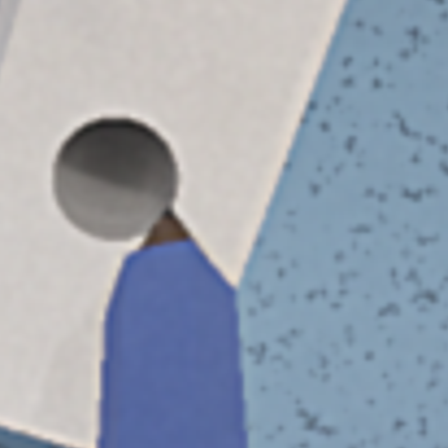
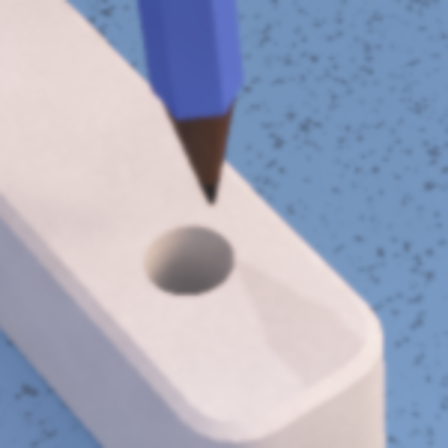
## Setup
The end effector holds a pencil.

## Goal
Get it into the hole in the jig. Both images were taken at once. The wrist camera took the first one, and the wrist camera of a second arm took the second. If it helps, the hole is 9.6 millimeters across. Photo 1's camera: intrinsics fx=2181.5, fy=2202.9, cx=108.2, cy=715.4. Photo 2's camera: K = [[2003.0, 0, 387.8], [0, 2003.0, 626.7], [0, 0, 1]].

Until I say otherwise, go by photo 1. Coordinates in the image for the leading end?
(169, 214)
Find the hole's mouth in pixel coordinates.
(115, 179)
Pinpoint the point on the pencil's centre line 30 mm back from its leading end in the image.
(170, 392)
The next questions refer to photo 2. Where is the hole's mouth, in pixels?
(189, 260)
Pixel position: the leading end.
(211, 202)
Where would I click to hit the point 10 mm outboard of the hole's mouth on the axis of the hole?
(179, 193)
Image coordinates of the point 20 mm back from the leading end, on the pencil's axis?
(193, 55)
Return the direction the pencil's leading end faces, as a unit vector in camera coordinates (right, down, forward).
[0.01, 0.51, 0.86]
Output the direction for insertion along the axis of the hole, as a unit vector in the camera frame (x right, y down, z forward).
[0.01, 0.51, 0.86]
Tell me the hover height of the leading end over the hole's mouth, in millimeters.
6 mm
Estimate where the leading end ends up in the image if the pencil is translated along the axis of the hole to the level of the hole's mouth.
(216, 238)
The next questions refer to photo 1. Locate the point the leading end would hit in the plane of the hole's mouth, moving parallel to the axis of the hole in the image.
(169, 187)
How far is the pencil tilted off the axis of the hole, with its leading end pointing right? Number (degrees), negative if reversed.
0
